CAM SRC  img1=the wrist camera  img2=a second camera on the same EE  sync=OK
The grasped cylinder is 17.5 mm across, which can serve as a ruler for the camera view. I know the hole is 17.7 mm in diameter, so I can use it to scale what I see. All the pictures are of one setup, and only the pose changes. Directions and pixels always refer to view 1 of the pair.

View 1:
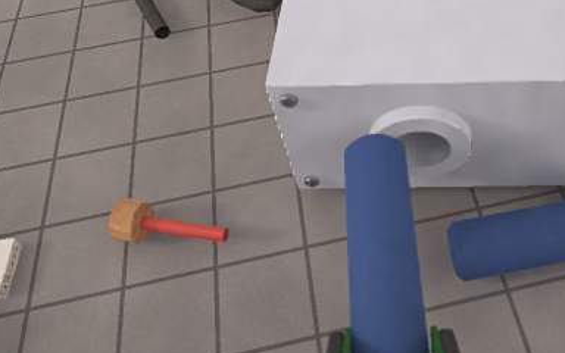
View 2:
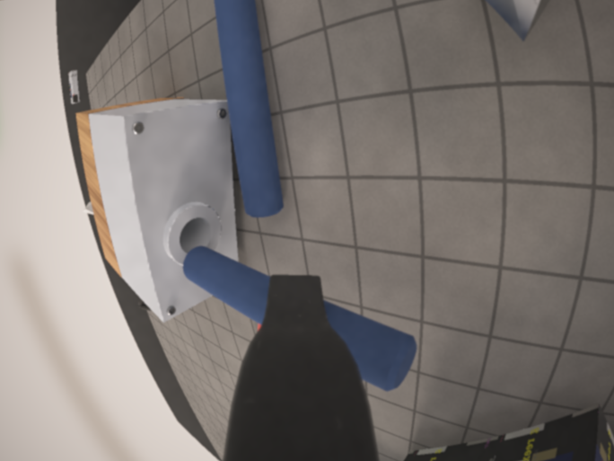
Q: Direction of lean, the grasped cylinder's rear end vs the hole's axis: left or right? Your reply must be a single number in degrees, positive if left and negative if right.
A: -6

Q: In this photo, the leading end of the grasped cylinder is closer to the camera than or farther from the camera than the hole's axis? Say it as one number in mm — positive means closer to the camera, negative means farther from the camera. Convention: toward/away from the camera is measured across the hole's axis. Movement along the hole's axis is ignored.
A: 1.3

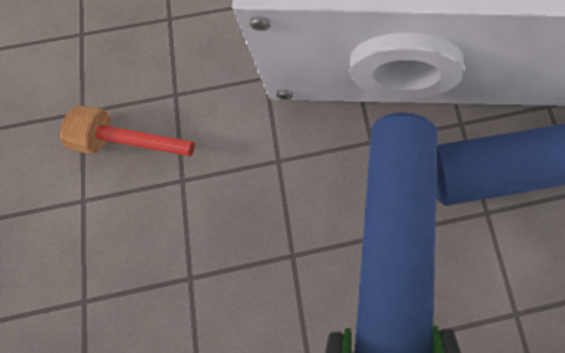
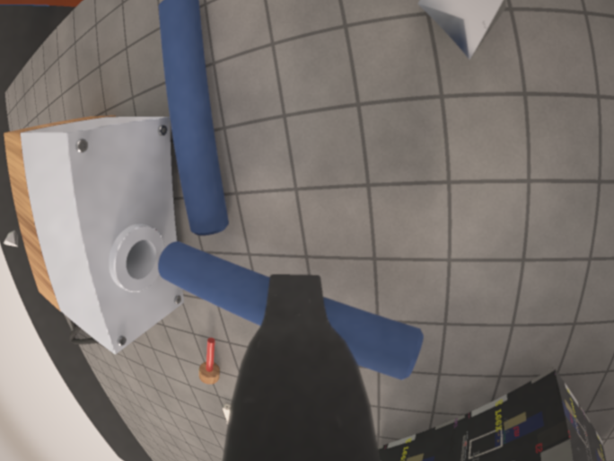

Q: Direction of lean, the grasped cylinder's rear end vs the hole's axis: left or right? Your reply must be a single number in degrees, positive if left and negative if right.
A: 2

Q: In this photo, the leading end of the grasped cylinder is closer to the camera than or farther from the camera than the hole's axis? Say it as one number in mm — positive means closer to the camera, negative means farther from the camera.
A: -7.6

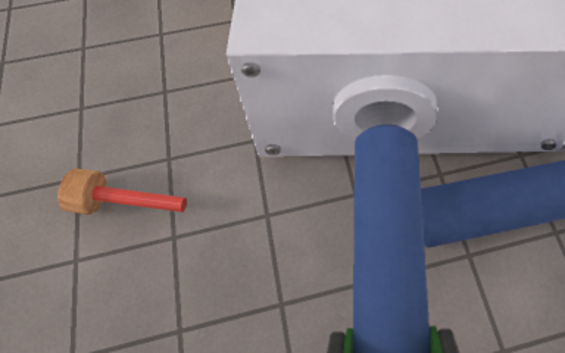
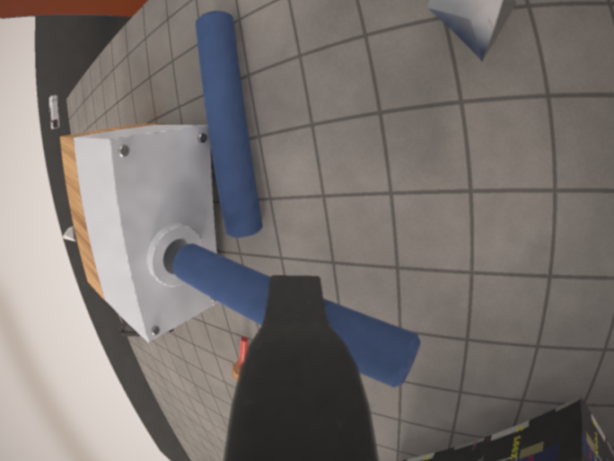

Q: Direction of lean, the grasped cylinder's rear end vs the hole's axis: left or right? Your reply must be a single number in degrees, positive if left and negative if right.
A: 0

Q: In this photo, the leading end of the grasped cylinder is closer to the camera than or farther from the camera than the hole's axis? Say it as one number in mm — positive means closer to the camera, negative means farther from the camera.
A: 0.0

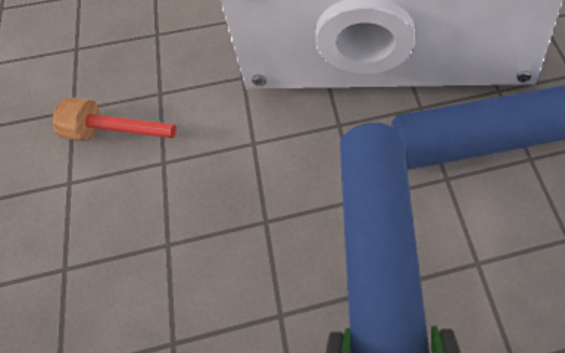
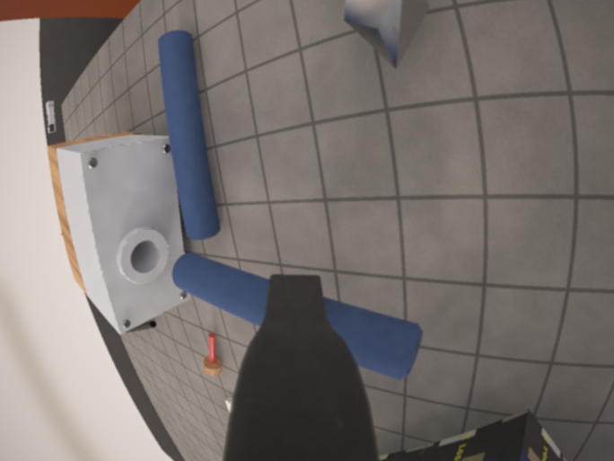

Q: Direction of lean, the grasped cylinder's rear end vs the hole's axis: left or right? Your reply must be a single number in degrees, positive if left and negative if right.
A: -4

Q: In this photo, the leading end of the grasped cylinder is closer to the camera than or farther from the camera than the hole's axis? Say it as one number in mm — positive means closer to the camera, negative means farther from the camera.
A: -5.3

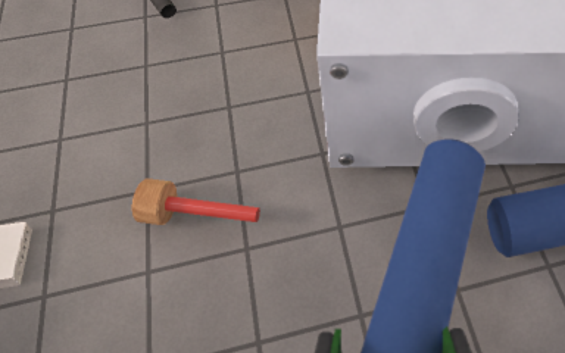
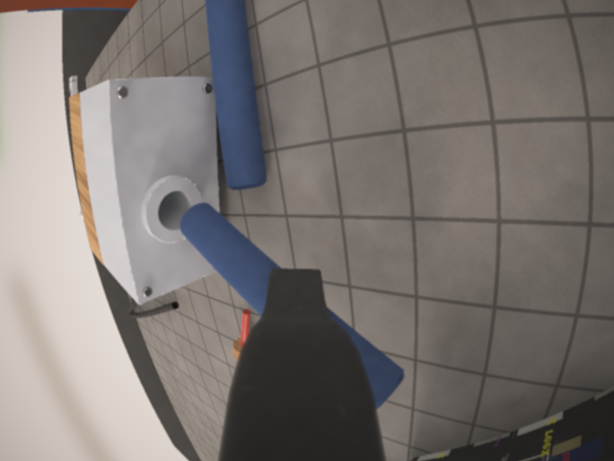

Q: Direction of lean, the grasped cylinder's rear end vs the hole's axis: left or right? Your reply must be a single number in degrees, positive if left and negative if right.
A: 18

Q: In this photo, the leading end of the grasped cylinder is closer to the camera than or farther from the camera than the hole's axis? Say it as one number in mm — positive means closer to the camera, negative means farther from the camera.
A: -5.1

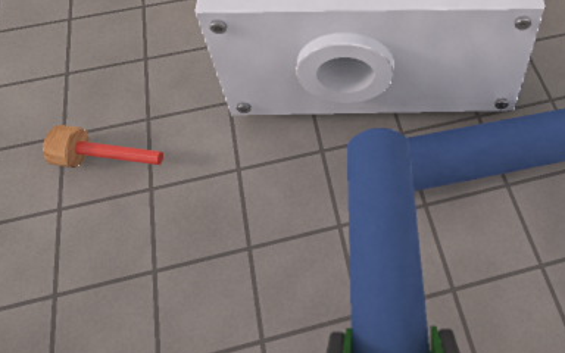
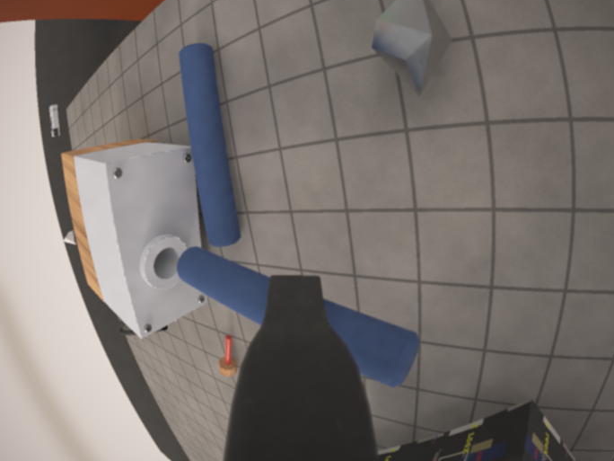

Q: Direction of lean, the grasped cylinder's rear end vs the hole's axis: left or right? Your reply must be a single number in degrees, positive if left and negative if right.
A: -2

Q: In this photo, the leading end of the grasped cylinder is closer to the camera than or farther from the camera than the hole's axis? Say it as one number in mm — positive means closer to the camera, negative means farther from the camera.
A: 2.2
